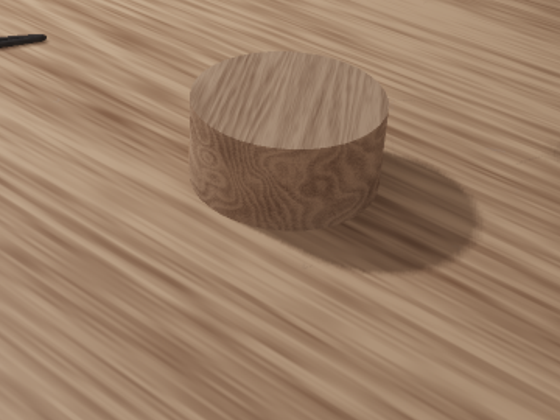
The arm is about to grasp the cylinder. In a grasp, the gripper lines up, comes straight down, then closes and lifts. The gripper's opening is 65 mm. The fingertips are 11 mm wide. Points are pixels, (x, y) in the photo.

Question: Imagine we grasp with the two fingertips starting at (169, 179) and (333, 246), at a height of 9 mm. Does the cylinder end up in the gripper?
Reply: No
